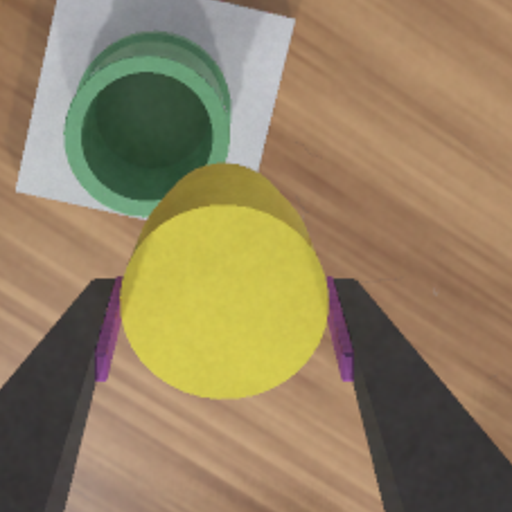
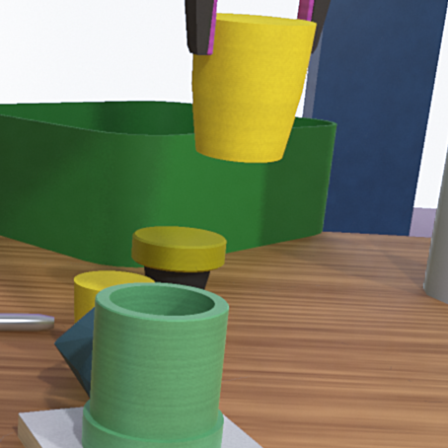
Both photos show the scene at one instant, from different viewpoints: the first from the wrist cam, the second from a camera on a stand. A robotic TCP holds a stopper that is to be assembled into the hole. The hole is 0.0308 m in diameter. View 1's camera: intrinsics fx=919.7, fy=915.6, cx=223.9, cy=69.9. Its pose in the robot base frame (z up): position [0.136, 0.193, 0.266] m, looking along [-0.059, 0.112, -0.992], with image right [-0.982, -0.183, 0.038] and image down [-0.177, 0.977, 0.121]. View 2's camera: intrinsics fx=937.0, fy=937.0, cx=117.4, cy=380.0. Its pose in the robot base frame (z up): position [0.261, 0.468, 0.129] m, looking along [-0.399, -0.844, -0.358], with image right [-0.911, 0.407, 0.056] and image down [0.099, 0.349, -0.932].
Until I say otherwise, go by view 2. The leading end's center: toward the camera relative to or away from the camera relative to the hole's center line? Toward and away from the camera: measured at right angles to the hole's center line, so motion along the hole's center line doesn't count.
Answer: away
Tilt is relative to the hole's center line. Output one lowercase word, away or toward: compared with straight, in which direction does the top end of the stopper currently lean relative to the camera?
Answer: toward
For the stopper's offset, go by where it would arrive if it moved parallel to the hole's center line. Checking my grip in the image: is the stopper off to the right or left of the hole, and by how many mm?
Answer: Right, 18.0 mm
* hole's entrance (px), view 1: (147, 137)
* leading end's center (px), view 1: (224, 223)
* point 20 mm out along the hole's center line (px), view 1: (142, 155)
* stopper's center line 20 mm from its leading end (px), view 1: (224, 265)
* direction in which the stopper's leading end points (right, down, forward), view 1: [0.00, -0.19, 0.98]
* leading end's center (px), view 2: (238, 152)
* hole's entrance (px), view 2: (162, 299)
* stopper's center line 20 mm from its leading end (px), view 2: (247, 77)
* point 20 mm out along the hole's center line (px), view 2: (167, 231)
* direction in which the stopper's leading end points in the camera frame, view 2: [-0.06, 0.90, 0.43]
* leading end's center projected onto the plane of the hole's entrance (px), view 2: (223, 301)
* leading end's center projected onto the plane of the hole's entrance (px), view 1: (217, 171)
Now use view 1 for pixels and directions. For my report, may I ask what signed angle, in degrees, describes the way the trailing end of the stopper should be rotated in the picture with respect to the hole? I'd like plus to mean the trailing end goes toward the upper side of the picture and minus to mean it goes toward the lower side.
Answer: +4°
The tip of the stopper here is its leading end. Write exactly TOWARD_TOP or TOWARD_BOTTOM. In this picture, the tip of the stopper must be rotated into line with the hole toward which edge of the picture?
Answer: TOWARD_BOTTOM
